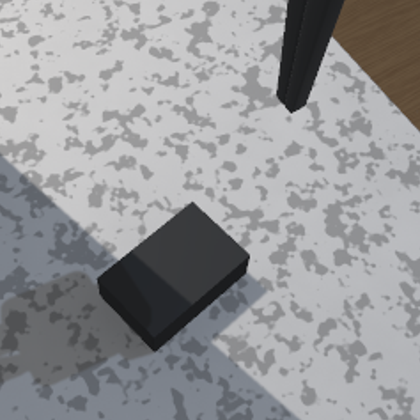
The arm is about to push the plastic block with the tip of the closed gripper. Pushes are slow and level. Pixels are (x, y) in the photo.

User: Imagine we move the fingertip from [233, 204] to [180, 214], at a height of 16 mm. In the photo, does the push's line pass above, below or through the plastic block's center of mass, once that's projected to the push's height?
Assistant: Above it

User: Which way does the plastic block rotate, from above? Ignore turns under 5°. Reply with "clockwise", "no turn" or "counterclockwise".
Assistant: counterclockwise
